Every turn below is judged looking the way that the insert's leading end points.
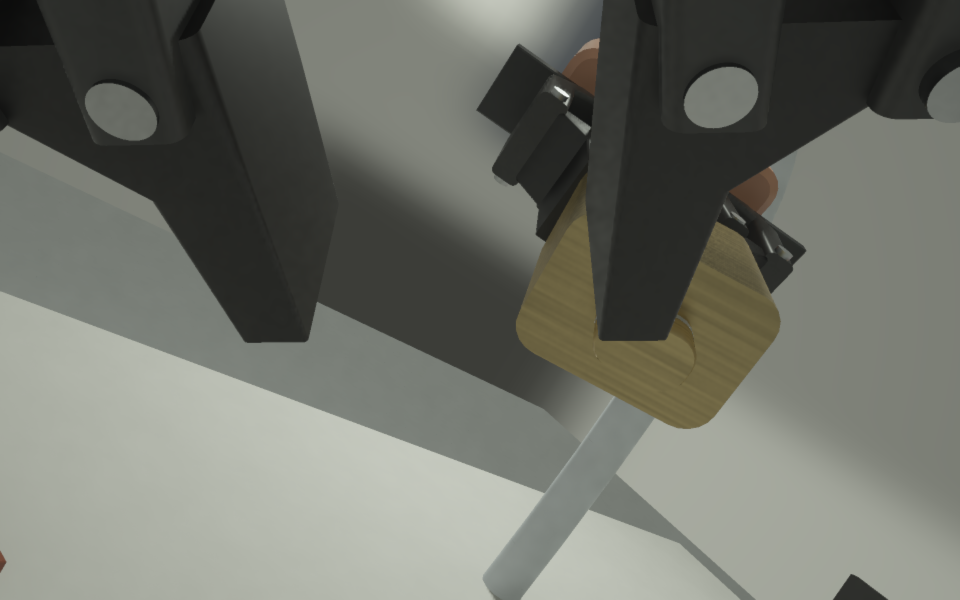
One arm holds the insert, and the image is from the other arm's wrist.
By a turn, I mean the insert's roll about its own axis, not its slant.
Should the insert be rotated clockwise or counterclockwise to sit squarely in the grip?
Counterclockwise
